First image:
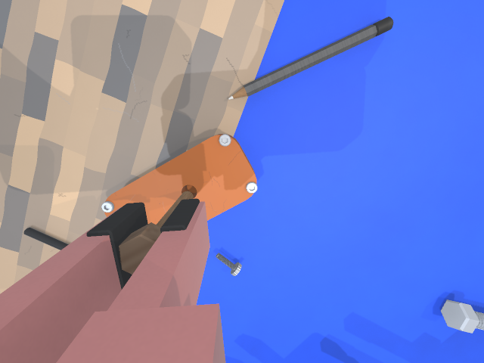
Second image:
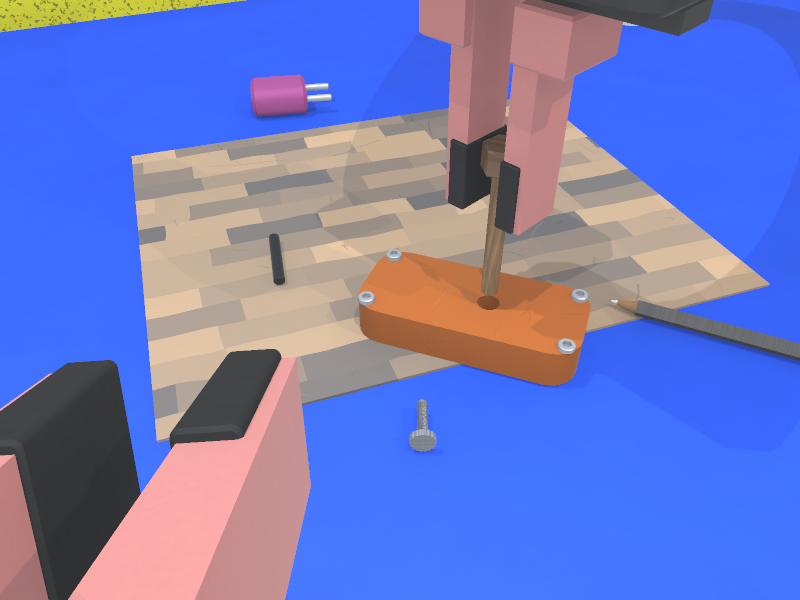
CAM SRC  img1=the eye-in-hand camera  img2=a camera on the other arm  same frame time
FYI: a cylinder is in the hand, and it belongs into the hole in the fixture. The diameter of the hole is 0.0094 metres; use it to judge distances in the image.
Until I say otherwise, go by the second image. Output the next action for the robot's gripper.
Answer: It's lined up and straight, so guide it straight in.

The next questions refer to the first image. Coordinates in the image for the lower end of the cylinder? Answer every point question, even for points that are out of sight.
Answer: (187, 196)

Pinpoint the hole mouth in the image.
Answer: (189, 192)

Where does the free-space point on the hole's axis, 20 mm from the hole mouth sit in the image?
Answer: (181, 202)

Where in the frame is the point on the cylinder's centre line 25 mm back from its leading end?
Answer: (176, 212)

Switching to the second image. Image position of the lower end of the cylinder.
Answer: (489, 290)

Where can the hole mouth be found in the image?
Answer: (488, 302)

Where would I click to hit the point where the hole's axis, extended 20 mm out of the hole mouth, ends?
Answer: (492, 263)

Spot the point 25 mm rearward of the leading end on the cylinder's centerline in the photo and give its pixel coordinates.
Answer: (494, 240)

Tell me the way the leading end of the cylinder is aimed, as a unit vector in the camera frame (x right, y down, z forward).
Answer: [0.00, 0.77, 0.64]

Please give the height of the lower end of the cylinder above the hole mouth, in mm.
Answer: 7

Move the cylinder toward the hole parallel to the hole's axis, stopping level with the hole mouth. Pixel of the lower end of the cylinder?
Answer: (488, 303)

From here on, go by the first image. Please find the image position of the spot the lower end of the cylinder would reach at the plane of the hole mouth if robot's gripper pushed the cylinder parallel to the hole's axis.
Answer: (189, 193)
